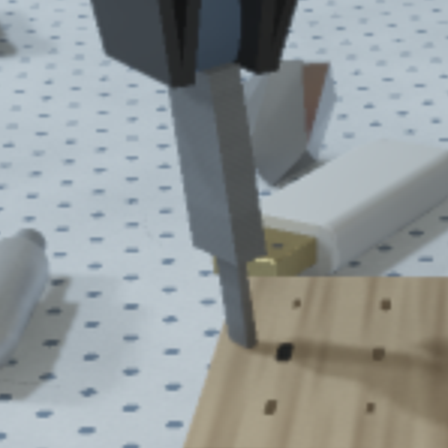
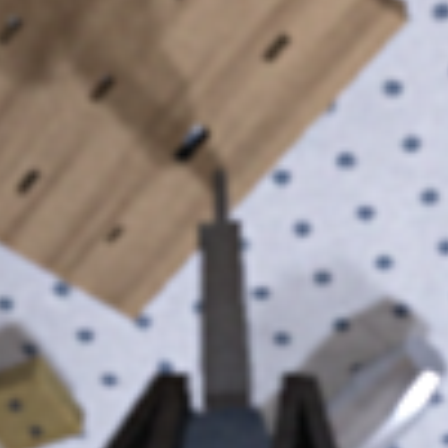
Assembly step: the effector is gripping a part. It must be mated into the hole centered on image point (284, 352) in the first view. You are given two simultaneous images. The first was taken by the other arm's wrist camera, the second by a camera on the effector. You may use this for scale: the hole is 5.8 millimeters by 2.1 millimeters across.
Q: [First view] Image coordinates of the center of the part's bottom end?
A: (243, 343)

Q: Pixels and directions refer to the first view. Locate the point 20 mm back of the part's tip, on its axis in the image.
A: (221, 199)

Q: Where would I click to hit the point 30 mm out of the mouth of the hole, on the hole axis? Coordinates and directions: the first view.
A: (275, 131)

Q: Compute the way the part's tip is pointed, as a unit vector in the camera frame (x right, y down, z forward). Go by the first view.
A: [0.13, 0.93, 0.34]

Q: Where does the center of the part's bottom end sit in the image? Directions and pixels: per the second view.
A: (221, 183)

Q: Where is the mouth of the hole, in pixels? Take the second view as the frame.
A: (191, 144)

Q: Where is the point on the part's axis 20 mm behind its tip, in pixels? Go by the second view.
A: (225, 303)

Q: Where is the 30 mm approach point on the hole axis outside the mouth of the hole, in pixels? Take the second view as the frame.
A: (170, 318)

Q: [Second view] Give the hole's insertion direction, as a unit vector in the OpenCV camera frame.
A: [-0.04, -0.60, 0.80]

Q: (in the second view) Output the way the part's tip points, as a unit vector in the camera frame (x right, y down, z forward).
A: [-0.11, -0.64, 0.76]

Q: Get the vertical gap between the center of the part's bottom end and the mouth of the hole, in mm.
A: 0.3

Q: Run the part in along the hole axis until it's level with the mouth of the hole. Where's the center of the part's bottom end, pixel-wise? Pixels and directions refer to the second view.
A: (221, 181)

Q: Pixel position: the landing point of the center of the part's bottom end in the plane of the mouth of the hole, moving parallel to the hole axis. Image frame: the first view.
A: (243, 345)

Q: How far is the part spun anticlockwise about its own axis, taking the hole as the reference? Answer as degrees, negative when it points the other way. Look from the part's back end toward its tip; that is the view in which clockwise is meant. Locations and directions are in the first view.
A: 39.9

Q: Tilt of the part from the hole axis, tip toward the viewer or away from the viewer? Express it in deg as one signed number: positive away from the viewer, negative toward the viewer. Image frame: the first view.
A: -1.0

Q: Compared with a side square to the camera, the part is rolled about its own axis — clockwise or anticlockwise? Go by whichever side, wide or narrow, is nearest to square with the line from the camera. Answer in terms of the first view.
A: Anticlockwise

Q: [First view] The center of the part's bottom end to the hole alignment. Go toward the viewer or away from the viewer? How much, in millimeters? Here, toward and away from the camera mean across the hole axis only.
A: 2.8 mm toward

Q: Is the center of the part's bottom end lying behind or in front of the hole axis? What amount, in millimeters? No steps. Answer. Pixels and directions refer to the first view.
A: 2.8 mm behind

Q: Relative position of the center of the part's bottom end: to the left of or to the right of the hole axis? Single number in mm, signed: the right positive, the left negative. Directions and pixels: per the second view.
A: 3.8

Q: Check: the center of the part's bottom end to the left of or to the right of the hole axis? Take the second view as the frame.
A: Right

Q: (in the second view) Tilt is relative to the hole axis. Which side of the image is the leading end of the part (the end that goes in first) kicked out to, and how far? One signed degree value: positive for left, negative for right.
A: 4.5°

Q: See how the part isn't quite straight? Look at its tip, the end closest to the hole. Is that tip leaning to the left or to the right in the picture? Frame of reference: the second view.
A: Left
